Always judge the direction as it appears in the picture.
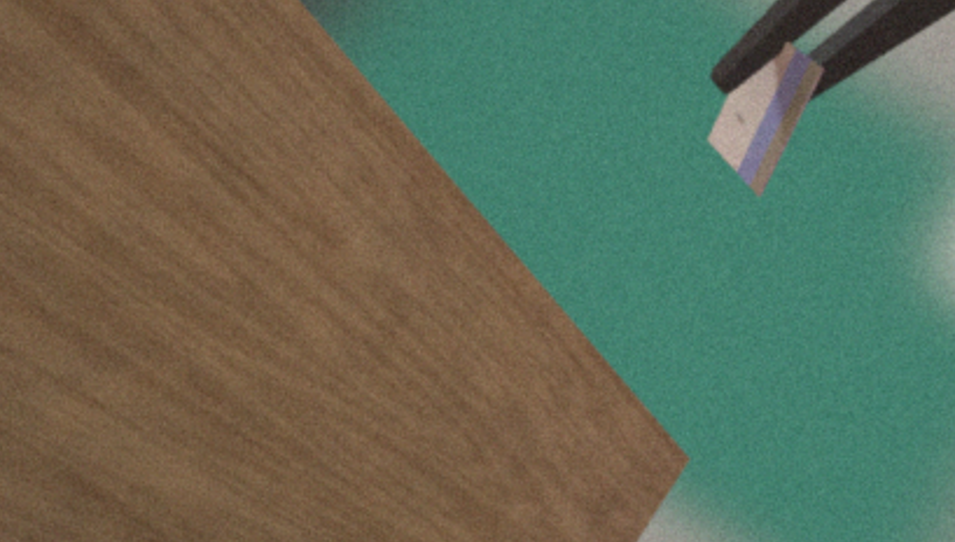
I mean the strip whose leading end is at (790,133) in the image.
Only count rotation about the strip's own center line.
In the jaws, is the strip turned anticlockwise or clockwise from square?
anticlockwise
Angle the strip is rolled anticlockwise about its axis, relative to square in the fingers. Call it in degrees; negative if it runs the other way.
30.2
